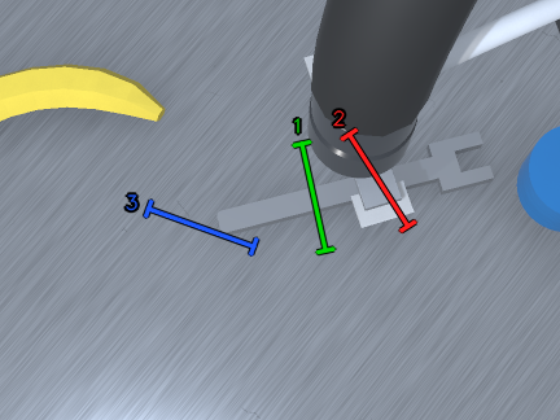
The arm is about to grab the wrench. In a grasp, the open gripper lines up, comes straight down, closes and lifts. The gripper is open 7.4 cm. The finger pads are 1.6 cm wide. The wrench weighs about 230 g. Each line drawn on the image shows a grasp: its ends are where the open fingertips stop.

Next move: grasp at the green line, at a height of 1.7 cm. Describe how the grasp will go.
The fingers miss it, and close on air.
